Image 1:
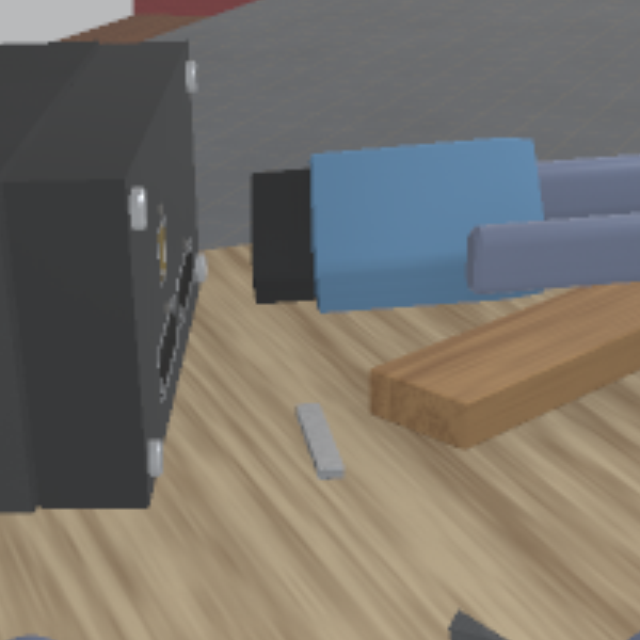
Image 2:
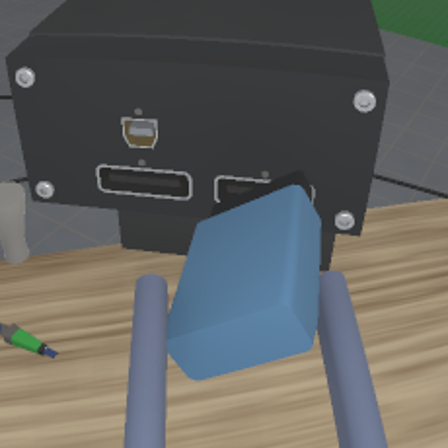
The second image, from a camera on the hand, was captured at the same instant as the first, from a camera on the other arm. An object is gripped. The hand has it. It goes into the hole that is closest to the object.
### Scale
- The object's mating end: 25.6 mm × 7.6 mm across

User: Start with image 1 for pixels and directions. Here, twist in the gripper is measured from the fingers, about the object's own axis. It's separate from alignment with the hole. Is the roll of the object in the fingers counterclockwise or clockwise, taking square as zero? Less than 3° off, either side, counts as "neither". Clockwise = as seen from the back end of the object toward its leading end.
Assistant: counterclockwise
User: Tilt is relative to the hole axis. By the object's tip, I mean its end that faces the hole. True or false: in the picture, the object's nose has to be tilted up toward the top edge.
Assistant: True
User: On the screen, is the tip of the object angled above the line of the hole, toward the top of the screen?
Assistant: No
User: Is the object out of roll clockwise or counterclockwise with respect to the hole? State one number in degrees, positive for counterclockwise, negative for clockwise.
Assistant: 32
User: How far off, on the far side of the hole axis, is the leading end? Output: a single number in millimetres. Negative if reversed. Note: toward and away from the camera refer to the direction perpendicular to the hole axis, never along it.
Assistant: -2.1
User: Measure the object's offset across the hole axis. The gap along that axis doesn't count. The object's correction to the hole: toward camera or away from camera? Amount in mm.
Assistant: Away from camera, 2.1 mm.
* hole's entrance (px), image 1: (185, 280)
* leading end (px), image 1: (253, 238)
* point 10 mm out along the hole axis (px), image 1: (240, 278)
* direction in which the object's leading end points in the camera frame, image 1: [-0.99, 0.05, 0.11]
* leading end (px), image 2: (262, 199)
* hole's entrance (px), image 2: (263, 194)
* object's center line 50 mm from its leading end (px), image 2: (236, 344)
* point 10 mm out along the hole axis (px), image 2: (260, 216)
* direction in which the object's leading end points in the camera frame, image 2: [0.19, -0.59, 0.78]
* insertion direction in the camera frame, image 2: [0.19, -0.64, 0.74]
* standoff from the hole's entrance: 12.7 mm
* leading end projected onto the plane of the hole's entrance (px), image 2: (266, 171)
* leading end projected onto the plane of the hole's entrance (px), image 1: (183, 239)
